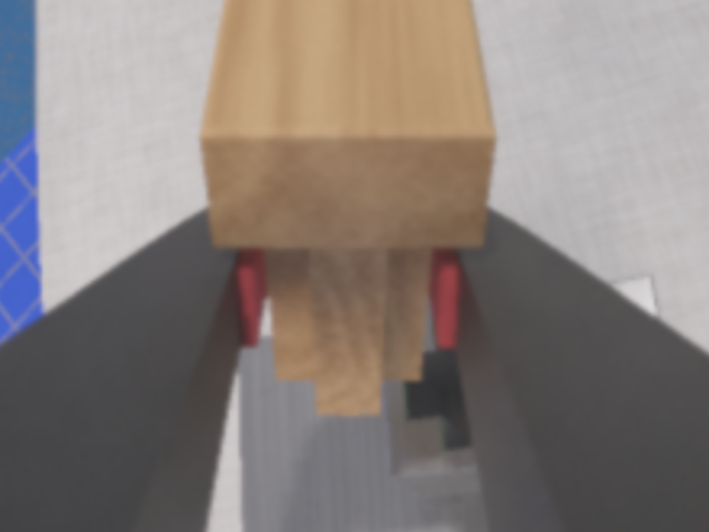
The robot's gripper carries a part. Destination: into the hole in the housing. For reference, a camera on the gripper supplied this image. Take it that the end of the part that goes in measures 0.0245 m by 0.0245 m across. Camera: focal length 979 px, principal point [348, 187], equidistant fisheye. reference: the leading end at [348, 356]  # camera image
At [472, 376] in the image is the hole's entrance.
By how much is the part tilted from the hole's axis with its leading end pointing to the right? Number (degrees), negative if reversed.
-16
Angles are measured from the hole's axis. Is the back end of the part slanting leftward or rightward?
It slants rightward.
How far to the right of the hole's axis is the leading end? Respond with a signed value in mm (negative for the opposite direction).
-16.8
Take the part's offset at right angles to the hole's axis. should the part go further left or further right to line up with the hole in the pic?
further right
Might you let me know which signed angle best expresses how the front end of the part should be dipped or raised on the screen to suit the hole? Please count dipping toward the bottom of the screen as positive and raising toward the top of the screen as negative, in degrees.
-21°
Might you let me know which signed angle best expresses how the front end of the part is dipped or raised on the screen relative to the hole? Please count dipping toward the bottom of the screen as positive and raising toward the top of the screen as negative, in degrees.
+21°
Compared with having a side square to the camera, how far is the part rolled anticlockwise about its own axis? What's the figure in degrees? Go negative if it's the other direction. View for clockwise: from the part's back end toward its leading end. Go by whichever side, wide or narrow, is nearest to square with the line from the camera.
0
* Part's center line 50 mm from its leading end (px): [348, 136]
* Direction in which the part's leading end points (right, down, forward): [0.00, 0.72, 0.69]
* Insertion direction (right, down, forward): [0.29, 0.41, 0.86]
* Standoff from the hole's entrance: 29.5 mm
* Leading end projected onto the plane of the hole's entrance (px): [391, 393]
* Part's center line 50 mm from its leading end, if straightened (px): [234, 254]
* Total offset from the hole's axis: 16.9 mm
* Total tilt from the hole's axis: 27°
